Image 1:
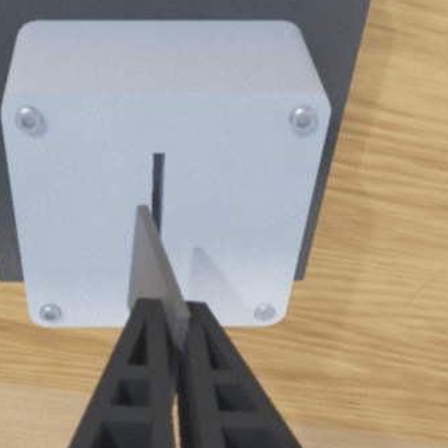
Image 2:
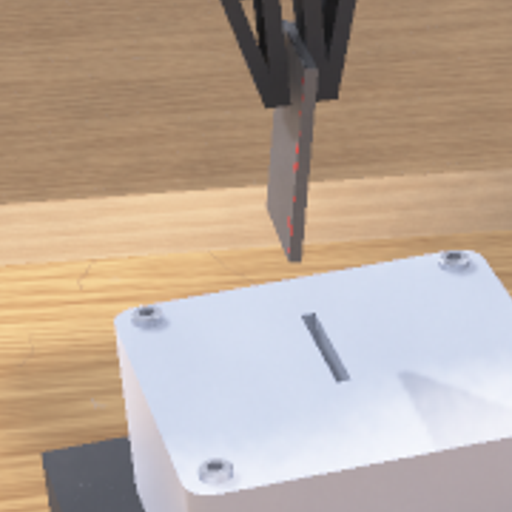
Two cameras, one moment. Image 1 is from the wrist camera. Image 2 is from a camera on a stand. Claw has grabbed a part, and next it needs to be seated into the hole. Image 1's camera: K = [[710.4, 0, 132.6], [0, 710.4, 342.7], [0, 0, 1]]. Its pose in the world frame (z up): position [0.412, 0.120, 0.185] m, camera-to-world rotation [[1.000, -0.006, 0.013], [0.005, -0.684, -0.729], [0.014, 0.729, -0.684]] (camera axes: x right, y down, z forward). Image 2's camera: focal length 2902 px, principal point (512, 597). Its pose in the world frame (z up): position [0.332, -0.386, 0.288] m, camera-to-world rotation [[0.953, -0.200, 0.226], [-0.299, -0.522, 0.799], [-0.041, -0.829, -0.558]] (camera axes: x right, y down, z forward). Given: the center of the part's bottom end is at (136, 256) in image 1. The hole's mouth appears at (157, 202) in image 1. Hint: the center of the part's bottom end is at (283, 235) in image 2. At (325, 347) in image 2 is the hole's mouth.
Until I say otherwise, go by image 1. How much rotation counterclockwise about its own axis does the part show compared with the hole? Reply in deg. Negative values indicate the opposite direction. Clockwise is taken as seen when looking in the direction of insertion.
-5
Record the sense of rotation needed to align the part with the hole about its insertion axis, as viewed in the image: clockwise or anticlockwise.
anticlockwise
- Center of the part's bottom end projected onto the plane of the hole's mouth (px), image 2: (294, 347)
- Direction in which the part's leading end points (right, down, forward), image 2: [-0.11, 0.88, 0.46]
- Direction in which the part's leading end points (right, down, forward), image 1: [-0.19, -0.68, 0.71]
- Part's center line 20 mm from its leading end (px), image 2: (293, 117)
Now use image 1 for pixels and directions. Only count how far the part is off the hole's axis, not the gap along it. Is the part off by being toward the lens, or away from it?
Toward the lens, 2.0 mm.
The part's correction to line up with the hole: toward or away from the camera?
Away
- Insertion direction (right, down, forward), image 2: [0.04, 0.83, 0.56]
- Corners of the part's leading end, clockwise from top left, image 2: (266, 208), (278, 208), (301, 263), (288, 263)
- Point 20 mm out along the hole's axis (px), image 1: (161, 261)
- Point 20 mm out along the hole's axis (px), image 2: (316, 238)
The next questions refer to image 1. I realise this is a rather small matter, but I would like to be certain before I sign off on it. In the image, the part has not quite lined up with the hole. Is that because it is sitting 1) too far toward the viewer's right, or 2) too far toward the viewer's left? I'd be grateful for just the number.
2
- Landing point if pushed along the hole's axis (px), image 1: (134, 195)
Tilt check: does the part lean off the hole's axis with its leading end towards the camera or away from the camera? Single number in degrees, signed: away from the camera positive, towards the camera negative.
3
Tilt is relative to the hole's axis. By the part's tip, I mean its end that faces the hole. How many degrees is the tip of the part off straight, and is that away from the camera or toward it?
3°, away from the camera
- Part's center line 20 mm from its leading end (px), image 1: (158, 323)
